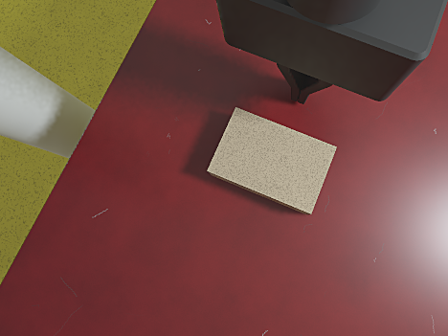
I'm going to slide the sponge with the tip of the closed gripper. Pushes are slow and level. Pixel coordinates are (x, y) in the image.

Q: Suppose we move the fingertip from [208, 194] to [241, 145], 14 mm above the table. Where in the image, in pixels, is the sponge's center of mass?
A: [272, 161]

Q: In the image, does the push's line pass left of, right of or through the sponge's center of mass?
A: Left of it

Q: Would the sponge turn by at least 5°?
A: Yes
